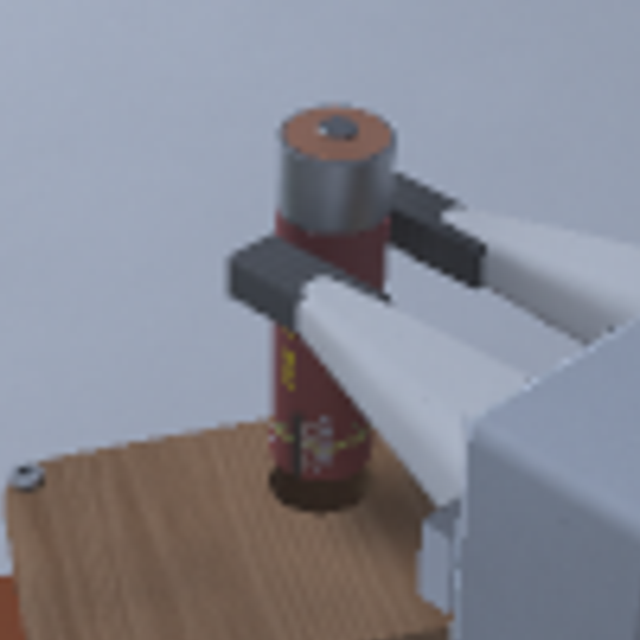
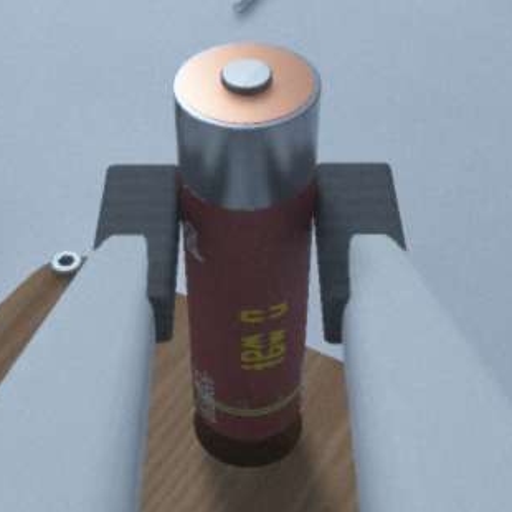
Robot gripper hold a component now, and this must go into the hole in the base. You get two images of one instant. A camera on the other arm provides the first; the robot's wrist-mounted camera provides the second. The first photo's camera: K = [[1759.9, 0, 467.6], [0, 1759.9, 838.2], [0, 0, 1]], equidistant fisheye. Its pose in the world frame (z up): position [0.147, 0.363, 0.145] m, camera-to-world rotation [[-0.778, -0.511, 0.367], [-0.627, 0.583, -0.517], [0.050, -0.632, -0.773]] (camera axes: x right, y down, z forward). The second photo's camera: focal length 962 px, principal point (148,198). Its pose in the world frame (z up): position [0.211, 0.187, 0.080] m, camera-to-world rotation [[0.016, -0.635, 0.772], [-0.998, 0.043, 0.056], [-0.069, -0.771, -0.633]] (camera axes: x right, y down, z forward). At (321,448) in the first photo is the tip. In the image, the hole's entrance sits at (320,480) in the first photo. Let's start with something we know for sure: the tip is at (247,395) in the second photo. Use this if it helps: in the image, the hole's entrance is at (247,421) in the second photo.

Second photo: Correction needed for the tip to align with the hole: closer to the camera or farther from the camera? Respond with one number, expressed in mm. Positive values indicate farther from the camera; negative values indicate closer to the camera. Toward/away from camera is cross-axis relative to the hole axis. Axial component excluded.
0.2

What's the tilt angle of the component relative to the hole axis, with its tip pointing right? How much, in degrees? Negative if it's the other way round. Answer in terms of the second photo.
0

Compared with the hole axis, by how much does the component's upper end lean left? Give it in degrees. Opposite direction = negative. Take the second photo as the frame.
0

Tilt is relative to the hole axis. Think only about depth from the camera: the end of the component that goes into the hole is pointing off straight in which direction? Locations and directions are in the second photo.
Away from the camera

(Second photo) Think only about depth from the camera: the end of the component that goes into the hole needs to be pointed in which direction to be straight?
Toward the camera
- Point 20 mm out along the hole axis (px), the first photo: (320,391)
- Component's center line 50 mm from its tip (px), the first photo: (333,212)
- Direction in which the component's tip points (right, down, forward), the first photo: [-0.09, 0.60, 0.79]
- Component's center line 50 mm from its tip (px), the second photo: (246,172)
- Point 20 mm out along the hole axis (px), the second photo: (247,343)
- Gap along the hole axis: 7.4 mm
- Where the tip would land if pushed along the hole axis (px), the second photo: (247,422)
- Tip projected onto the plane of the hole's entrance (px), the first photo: (321,480)

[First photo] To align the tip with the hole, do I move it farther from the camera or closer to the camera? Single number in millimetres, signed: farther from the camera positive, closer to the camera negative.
0.1
